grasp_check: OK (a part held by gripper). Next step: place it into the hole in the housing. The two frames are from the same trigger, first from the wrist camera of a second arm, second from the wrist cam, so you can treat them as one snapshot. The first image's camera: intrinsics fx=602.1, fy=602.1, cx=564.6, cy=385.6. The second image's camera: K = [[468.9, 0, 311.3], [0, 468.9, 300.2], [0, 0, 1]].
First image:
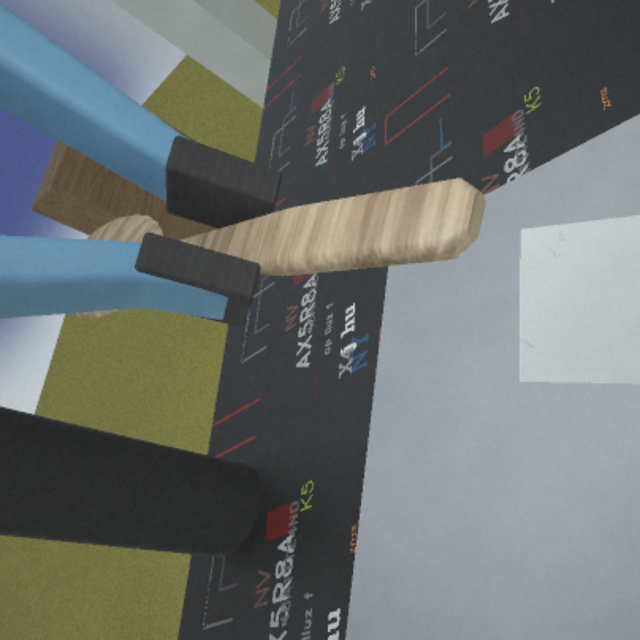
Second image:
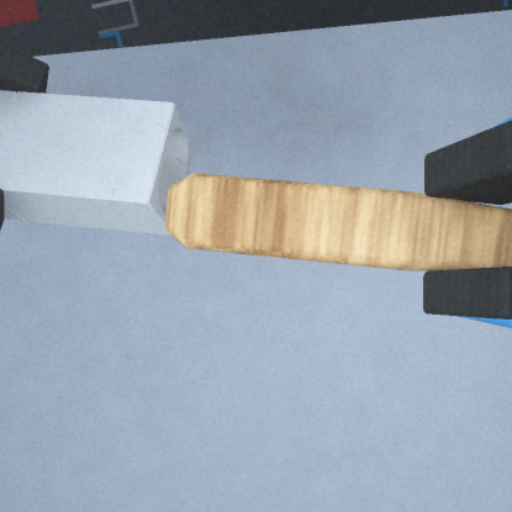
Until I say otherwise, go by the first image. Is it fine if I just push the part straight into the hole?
Not yet. Twist the part 18° clockwise, as seen from its back end. Shift the part 16.0 mm toward the bottom of the picture and 7.3 mm further from the camera. Then slide it straight in.

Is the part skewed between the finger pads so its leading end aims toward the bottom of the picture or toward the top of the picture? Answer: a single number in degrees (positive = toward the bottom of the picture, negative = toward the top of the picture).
6
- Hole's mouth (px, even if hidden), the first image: (541, 310)
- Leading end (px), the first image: (476, 215)
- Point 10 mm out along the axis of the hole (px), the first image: (493, 312)
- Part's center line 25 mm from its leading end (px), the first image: (362, 231)
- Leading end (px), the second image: (169, 209)
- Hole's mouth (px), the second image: (174, 171)
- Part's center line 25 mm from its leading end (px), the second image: (299, 221)
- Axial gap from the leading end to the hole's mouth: 6.0 mm
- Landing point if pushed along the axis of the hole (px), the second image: (139, 206)
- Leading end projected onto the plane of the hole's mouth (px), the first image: (508, 211)
